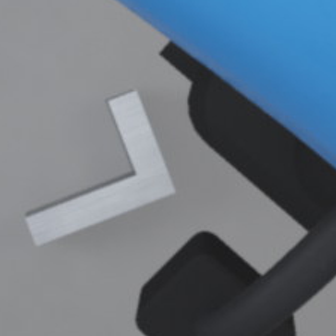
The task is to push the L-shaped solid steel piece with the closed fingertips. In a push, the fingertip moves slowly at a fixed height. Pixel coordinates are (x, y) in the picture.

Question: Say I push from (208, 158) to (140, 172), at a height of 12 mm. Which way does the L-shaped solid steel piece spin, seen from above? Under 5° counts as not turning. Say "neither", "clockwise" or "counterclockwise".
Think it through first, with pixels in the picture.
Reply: In the picture, it goes mostly left.
The center of mass is at (111, 177).
The push's line passes through the center of mass.
Pushing left, through the center of mass, slides it with almost no turn.
Answer: neither
